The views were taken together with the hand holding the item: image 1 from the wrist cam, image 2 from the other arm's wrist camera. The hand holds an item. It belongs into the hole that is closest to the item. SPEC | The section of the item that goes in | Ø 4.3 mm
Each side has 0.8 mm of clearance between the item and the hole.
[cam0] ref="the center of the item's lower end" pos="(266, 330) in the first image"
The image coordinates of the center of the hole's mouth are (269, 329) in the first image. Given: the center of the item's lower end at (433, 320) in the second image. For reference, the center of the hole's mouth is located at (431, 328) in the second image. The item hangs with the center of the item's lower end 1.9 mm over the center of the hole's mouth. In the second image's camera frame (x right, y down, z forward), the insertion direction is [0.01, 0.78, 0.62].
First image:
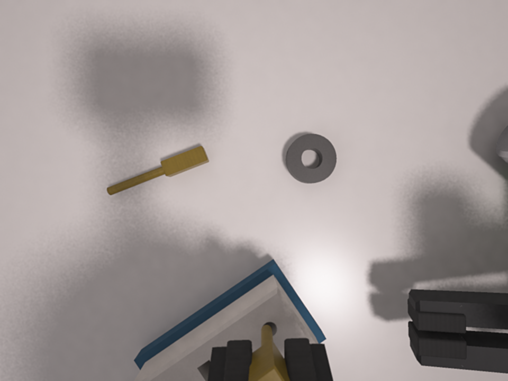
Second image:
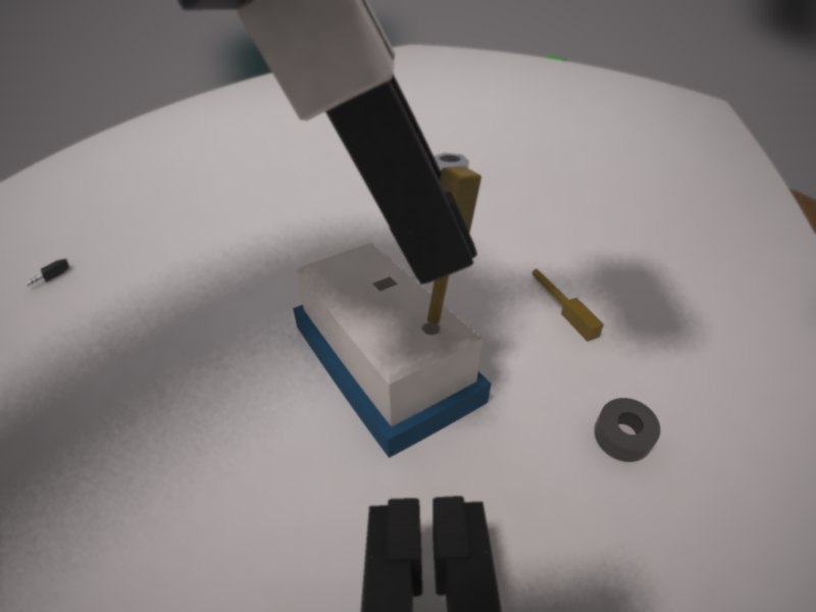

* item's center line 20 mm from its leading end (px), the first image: (267, 346)
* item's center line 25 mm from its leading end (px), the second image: (446, 254)
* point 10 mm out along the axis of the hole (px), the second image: (432, 304)
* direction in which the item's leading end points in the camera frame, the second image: [-0.12, 0.80, 0.59]
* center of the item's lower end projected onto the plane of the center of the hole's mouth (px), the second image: (433, 325)
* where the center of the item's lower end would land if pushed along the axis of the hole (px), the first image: (266, 328)

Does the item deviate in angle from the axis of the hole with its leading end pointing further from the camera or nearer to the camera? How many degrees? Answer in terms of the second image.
3 deg nearer

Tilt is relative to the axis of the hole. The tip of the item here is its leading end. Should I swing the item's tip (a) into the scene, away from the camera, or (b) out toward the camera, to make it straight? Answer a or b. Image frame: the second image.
a

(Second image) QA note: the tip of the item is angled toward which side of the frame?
Left

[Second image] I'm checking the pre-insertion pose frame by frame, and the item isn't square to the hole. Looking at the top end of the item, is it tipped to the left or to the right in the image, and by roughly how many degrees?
To the right, about 7°

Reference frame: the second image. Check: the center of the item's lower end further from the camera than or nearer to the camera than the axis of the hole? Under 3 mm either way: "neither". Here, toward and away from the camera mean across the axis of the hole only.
neither

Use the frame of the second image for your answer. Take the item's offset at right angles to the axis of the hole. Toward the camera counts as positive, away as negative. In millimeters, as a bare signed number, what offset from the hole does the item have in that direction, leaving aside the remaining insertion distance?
-2

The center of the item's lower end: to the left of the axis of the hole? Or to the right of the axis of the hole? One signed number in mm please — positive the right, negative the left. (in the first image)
-1
